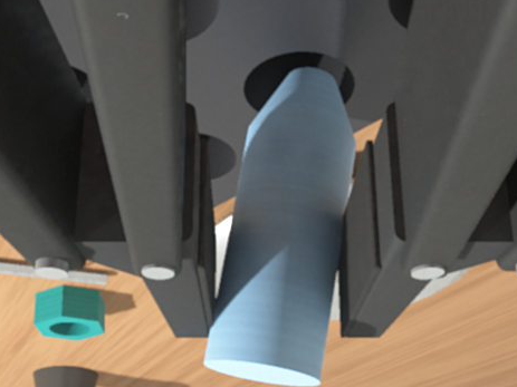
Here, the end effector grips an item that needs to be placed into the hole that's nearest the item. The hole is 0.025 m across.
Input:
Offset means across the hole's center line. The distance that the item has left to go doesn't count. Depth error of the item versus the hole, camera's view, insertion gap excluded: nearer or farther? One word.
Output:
nearer
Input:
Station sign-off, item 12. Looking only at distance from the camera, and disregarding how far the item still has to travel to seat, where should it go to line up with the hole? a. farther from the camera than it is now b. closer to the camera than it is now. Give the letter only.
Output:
a
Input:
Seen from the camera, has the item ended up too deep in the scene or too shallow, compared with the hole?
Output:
Too shallow
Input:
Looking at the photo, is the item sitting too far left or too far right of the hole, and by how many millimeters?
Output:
Too far right, 3 mm
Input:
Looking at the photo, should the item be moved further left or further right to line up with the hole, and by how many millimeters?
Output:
Further left, 3 mm
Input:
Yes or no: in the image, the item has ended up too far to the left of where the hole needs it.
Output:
No
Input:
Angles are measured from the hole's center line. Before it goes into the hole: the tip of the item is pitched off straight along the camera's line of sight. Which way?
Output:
Toward the lens
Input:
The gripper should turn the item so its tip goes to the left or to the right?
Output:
So the tip goes to the left.
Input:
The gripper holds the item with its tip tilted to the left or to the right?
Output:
The tip is tilted to the right.
